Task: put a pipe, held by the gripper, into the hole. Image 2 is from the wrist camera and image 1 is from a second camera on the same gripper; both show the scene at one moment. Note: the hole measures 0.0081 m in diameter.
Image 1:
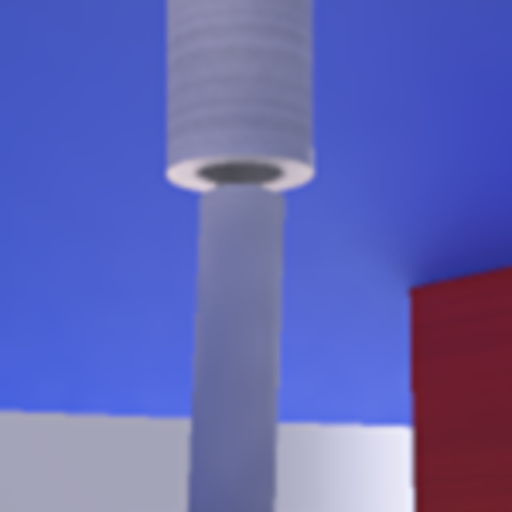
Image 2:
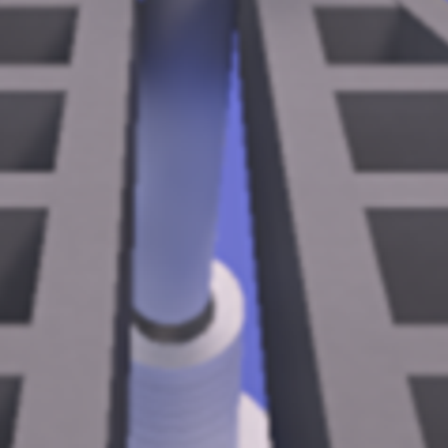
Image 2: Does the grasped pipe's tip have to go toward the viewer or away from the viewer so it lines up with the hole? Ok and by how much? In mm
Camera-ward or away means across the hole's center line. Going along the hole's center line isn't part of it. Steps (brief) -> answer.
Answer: Image 2: tip at (168, 286), hole at (171, 305)
Image 1: tip at (242, 198), hole at (239, 174)
Let g be the gap along the axis, d the offset away from image 2's camera, and s the offset to the right in image 2
s ≈ -0.2 mm
In image 2 it looks 1.7 mm out along the axis: 0.61 g + 0.79 d = 1.7
In image 1 it looks 2.1 mm out along the axis: 0.97 g + 0.26 d - 0.01 s = 2.1
Solving: g = 2.0 mm, d = 0.6 mm
Final answer: Toward, 0.6 mm
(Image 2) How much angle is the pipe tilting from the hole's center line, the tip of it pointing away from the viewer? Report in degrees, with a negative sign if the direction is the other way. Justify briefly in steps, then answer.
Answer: If it were straight, the pipe would be seen about 38° from end-on
It's seen about 33° from end-on
Its back end leans 38 - 33 = 5° toward the viewer, so its tip points away from the viewer
Final answer: 5
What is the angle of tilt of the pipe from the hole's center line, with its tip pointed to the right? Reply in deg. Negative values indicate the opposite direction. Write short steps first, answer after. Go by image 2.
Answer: Tip at (168, 286)
30 mm back along its center line: (184, 73)
If it were straight, that would be at (169, 50)
The difference has a component of 15.0 px to the right
At about 12.23 px/mm, that's 15.0 / 12.23 = 1.2 mm
Its back end leans asin(1.2 / 30) = 2° that way, so its tip points to the left
Final answer: -2
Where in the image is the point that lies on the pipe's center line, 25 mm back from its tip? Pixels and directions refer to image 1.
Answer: (232, 468)
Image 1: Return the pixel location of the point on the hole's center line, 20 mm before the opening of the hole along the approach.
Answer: (240, 392)
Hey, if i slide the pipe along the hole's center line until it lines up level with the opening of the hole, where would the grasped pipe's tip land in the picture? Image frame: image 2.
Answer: (168, 300)
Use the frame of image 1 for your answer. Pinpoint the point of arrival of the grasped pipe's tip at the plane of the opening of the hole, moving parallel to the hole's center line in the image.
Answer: (242, 176)
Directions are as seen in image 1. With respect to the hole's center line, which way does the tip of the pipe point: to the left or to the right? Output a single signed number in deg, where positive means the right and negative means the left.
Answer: 2
